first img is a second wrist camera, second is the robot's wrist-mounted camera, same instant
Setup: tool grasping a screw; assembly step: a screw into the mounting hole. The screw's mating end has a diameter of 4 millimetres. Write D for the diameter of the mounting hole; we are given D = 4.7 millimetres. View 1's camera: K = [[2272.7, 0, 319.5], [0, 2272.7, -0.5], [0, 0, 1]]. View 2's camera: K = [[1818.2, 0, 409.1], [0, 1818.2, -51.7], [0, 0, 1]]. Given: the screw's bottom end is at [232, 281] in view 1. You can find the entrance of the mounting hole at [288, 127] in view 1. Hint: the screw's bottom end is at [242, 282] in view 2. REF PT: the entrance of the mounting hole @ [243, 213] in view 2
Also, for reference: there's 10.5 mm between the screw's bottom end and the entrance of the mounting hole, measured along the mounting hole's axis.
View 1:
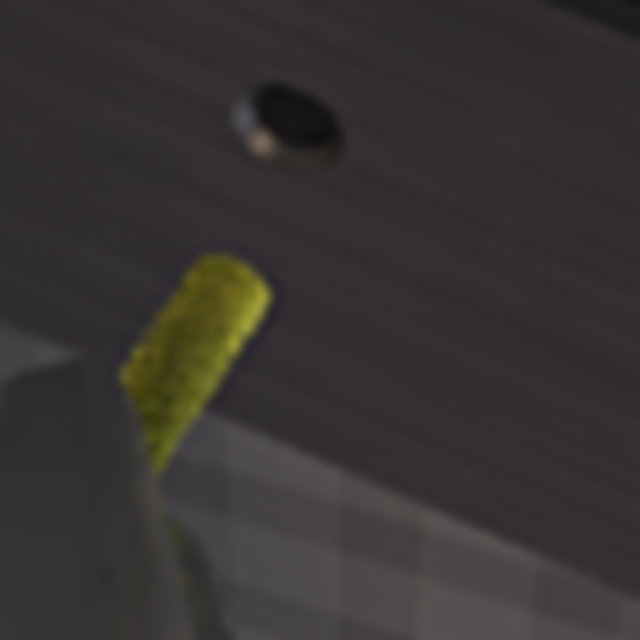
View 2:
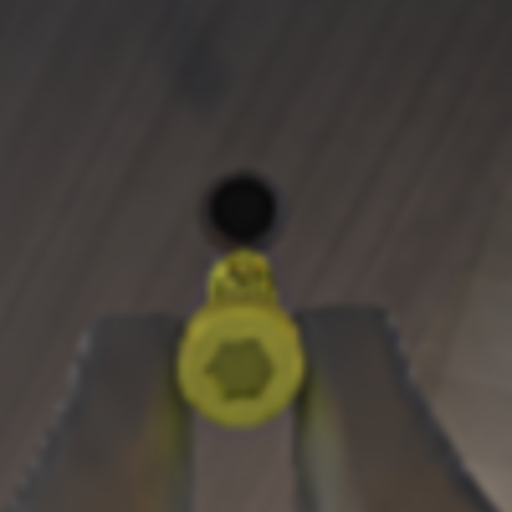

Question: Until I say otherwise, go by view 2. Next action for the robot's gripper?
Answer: Swing the screw's rear end 8° further from the camera, pivoting on its tip. Shift the screw 1 mm nearer to the camera. Then push it straight in.
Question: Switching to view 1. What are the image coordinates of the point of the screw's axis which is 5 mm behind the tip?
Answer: [181, 359]
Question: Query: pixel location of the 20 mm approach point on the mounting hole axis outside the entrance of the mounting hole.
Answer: [133, 431]
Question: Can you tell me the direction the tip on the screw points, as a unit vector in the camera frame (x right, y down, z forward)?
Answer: [0.45, -0.65, 0.61]
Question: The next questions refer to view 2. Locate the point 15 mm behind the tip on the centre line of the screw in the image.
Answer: [241, 341]
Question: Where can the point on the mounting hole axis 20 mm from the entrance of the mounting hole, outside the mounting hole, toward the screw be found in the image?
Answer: [247, 321]
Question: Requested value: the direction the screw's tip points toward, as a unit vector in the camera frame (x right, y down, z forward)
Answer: [-0.09, -0.03, 1.00]
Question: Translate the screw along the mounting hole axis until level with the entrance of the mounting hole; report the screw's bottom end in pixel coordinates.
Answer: [241, 228]
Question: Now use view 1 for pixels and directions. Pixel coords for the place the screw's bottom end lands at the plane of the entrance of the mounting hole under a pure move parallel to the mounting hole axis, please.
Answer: [308, 130]
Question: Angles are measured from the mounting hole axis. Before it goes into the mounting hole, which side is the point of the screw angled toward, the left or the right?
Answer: It's angled toward the right.
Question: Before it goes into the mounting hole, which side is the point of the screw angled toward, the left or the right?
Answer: It's angled toward the right.
